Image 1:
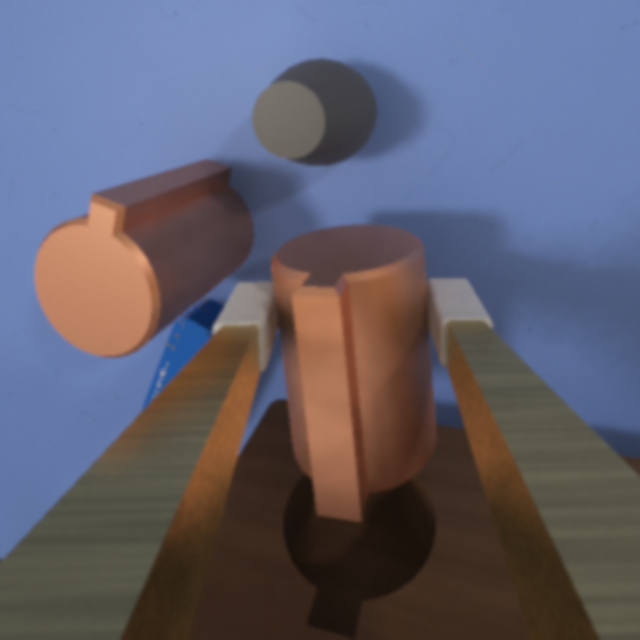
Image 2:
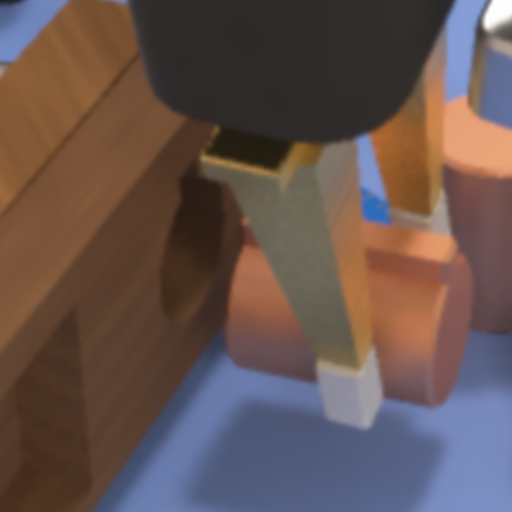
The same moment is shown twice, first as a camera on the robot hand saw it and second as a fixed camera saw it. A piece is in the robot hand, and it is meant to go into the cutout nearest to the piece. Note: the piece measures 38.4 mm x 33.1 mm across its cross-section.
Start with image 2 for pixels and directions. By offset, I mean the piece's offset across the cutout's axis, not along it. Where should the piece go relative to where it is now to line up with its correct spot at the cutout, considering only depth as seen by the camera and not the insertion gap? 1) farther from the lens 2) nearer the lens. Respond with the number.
2

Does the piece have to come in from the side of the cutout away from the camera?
Yes

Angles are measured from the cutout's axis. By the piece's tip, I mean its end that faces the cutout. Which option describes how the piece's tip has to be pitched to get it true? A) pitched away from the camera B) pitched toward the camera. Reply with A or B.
A

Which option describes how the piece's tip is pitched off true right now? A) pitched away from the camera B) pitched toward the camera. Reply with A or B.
B
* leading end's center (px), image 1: (364, 434)
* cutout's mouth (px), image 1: (359, 513)
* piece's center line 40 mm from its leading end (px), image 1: (349, 272)
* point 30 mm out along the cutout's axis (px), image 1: (357, 392)
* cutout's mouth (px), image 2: (193, 249)
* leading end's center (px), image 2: (248, 291)
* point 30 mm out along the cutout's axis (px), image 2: (319, 280)
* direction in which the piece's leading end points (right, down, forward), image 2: [-0.93, -0.13, 0.34]
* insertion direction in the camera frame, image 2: [-0.90, -0.16, 0.41]
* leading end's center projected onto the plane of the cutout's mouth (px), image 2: (195, 278)
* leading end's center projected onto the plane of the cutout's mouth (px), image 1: (365, 481)

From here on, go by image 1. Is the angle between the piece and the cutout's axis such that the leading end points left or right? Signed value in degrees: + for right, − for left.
+4

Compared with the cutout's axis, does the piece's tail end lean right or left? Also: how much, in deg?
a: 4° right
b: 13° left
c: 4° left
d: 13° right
c
